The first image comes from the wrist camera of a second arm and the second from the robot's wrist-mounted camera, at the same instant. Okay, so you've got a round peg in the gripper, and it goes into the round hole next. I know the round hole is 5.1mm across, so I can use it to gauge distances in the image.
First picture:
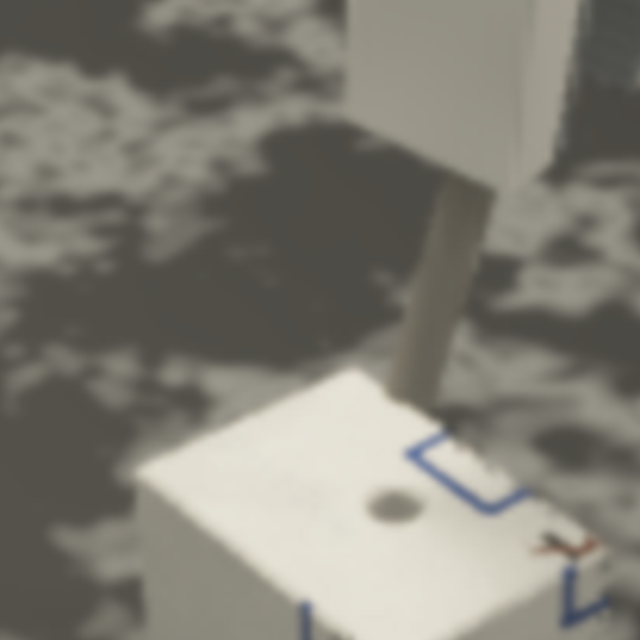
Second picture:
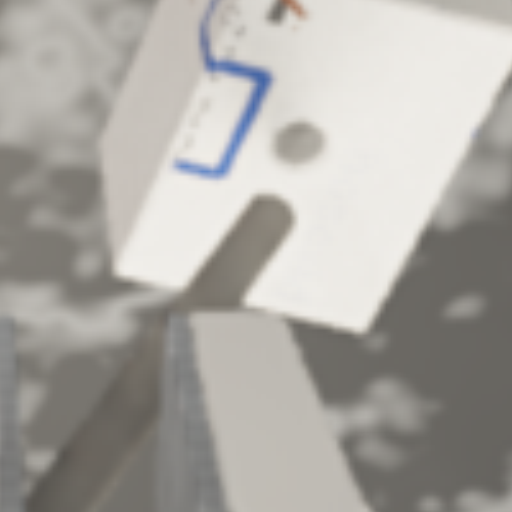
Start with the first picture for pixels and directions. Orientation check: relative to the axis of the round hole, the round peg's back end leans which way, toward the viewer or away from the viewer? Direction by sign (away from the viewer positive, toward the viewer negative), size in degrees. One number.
+26.4
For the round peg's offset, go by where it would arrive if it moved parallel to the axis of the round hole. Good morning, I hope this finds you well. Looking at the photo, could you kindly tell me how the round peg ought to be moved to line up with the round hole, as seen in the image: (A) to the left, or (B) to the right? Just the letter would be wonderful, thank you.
A
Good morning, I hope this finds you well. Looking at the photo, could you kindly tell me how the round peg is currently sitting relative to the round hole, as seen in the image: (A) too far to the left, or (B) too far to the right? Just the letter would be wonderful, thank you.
B
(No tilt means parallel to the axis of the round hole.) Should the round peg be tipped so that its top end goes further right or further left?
left
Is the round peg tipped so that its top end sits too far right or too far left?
right
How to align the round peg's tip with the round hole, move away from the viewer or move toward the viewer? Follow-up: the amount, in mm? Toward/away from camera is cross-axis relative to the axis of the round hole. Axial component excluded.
3.8 mm toward
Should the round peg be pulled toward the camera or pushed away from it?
pulled
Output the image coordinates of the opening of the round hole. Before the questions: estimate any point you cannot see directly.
(394, 503)
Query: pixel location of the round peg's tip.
(406, 403)
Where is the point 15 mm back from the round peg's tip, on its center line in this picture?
(453, 244)
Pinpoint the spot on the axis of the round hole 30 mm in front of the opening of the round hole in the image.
(396, 222)
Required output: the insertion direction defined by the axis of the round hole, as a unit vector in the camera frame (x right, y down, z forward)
[-0.03, 0.77, 0.64]
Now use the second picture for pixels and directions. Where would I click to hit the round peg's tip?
(272, 214)
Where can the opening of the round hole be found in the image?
(300, 146)
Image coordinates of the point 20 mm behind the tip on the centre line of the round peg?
(177, 344)
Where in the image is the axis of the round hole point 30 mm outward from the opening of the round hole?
(356, 366)
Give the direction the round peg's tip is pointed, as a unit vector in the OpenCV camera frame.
[0.51, -0.49, 0.71]
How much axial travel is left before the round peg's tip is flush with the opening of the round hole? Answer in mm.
8.6 mm
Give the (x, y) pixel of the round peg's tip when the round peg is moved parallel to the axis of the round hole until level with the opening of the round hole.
(259, 157)
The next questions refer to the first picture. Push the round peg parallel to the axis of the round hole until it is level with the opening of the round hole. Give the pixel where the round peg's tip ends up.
(406, 479)
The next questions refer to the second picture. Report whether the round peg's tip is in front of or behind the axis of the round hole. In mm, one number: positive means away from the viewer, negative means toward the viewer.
+0.1
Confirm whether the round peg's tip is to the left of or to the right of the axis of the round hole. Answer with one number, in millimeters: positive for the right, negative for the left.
-3.9
